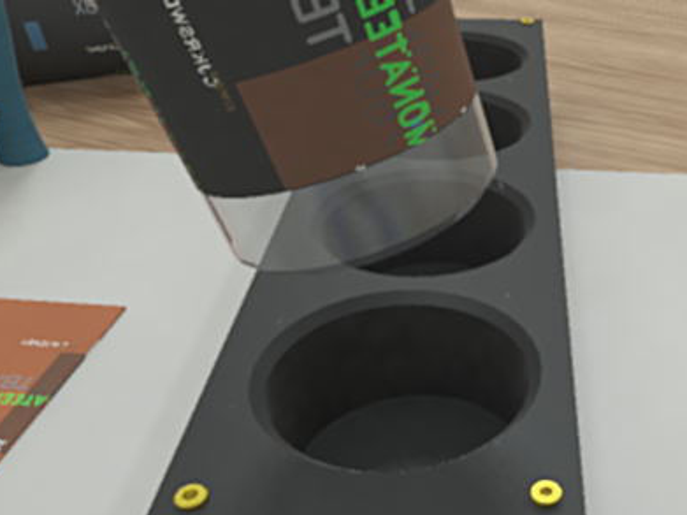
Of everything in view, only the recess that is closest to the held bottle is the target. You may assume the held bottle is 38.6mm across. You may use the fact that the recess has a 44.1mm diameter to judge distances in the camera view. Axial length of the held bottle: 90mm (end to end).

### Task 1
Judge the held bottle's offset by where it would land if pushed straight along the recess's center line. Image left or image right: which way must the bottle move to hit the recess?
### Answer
Image right
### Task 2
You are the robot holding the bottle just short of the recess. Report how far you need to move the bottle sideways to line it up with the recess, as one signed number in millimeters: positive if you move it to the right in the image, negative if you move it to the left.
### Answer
+1.0 mm
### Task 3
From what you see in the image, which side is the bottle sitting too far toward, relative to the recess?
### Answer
The left
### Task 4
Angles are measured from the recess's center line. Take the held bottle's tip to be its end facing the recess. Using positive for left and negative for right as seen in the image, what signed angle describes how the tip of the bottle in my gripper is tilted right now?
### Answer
-14°
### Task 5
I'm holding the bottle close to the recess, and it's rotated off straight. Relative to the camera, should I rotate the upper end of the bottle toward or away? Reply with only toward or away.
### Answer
toward
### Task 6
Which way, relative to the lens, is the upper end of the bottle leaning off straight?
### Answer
Away from the lens
